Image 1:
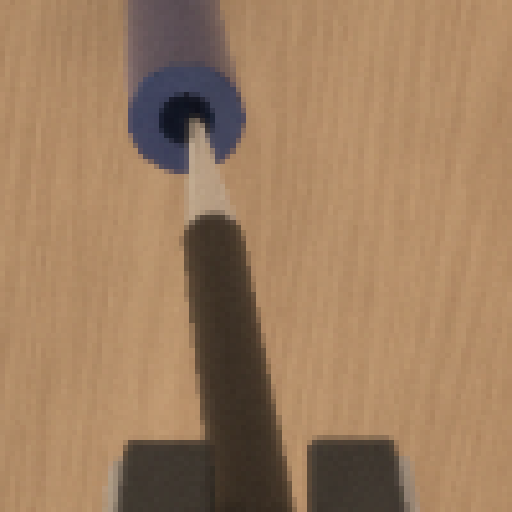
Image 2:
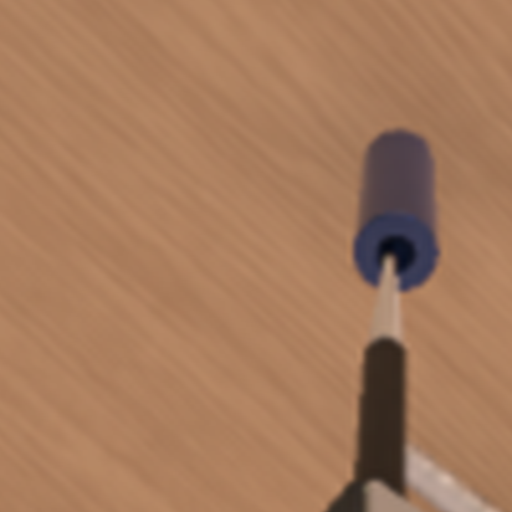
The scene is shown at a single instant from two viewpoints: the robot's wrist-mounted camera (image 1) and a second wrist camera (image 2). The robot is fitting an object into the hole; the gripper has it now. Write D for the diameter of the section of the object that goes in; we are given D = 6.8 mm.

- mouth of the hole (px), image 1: (186, 120)
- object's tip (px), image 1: (196, 124)
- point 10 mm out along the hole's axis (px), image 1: (189, 144)
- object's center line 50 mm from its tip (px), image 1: (217, 270)
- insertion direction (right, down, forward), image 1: [-0.08, -0.34, 0.94]
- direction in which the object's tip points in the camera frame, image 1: [-0.08, -0.34, 0.94]
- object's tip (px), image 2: (389, 259)
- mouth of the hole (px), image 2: (395, 254)
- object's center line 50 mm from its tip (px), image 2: (384, 381)
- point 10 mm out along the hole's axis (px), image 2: (395, 274)
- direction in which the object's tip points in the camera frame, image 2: [0.04, -0.41, 0.91]
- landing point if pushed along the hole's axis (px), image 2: (389, 258)
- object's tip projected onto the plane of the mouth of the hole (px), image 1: (196, 122)
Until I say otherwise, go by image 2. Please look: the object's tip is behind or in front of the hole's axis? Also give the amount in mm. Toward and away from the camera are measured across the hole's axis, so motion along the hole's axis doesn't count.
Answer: behind, 0.9 mm
